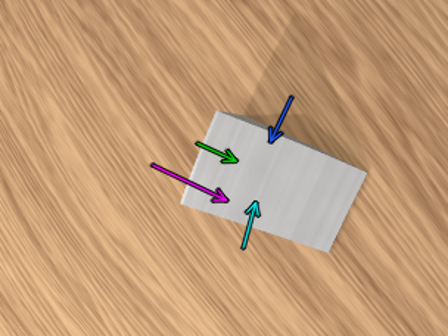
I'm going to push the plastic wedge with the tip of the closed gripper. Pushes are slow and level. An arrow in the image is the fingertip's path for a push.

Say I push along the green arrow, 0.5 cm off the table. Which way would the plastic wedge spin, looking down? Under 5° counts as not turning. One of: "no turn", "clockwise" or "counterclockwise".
no turn
